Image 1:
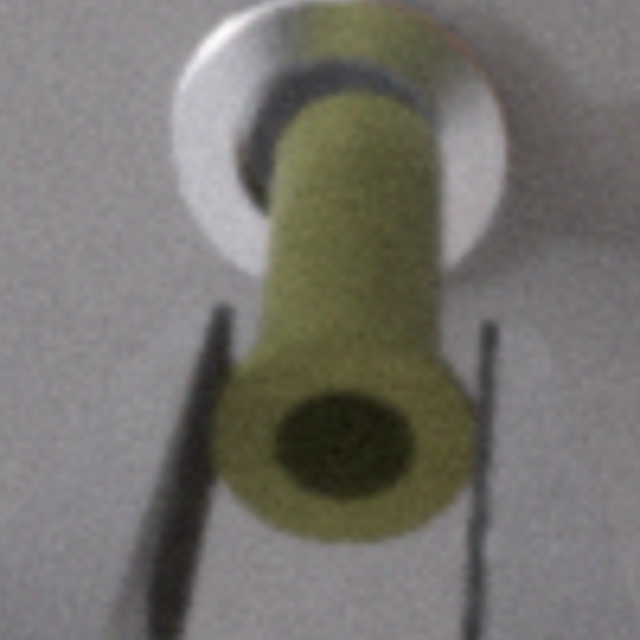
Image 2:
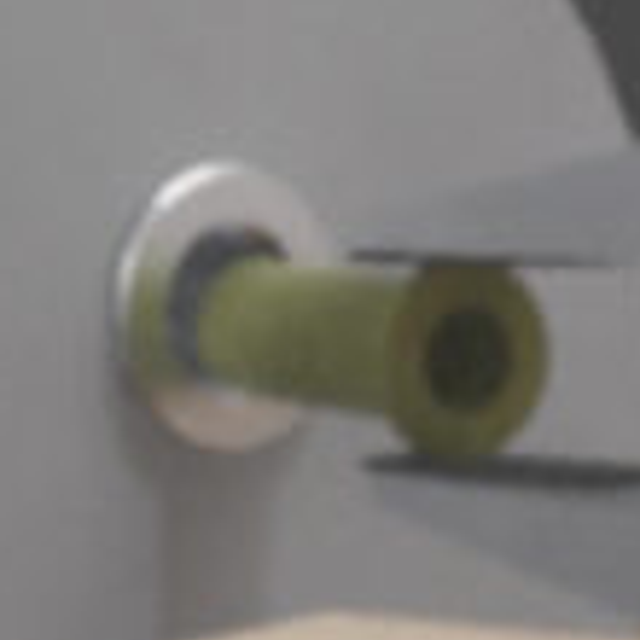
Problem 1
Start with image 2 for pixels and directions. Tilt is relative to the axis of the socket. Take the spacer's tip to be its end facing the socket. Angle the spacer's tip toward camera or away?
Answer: toward
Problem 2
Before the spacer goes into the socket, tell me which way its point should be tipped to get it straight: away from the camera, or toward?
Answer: Toward
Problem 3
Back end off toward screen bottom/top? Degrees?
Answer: Toward screen bottom, 3°
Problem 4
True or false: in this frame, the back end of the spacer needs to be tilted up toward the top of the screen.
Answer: True
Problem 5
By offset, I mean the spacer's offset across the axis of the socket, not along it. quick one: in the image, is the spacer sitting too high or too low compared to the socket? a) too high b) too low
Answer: b
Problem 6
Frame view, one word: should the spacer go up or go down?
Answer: up
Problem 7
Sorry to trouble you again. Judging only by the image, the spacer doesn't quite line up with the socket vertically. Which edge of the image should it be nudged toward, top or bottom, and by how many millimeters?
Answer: Top, 1.6 mm
